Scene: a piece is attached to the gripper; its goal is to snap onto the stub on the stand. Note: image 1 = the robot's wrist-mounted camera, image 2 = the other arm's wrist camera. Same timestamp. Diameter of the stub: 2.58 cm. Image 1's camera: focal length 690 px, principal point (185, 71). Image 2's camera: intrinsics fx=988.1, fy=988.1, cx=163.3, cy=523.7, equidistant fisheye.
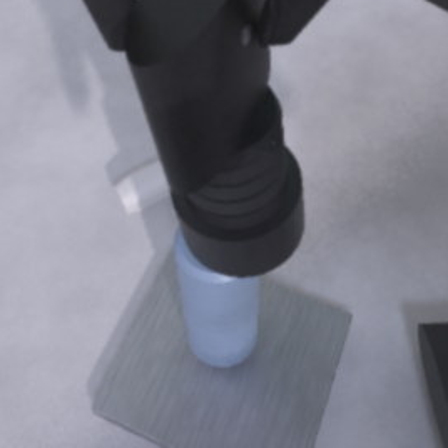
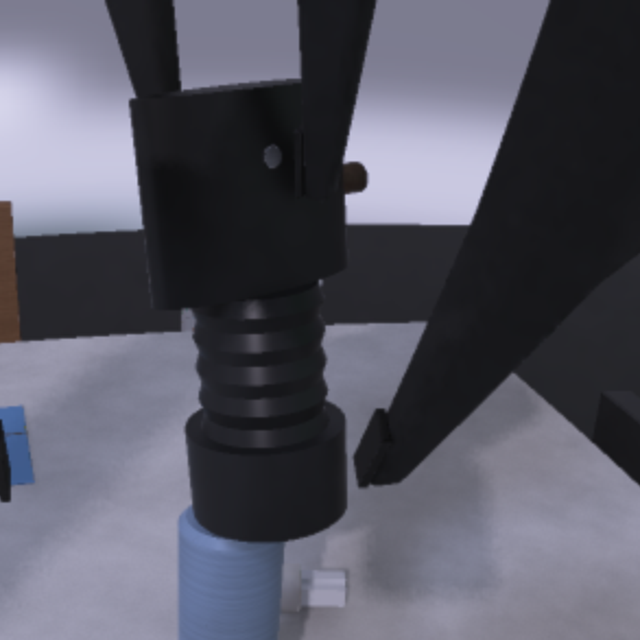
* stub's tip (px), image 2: (231, 515)
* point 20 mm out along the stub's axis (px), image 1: (214, 202)
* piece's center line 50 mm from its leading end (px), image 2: (256, 298)

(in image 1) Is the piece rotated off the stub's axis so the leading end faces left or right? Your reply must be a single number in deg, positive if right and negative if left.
5

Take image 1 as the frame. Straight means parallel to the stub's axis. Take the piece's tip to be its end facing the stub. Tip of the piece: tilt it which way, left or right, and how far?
5° to the left
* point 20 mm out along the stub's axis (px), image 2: (233, 439)
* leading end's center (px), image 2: (270, 505)
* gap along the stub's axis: 4 mm
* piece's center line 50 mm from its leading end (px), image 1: (222, 117)
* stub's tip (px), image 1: (216, 239)

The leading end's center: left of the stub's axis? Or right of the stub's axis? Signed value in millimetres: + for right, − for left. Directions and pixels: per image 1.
8

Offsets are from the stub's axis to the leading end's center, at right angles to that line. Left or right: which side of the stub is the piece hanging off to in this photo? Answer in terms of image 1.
right
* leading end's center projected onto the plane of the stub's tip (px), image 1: (242, 226)

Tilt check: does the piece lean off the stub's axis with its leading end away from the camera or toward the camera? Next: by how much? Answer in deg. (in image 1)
away, 1 degree

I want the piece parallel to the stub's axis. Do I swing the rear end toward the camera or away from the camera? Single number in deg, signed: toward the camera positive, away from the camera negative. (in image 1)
-1

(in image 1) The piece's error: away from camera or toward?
Away from the camera.

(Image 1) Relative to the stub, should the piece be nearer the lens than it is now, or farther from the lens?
Nearer
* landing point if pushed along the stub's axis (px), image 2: (269, 518)
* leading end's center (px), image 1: (242, 220)
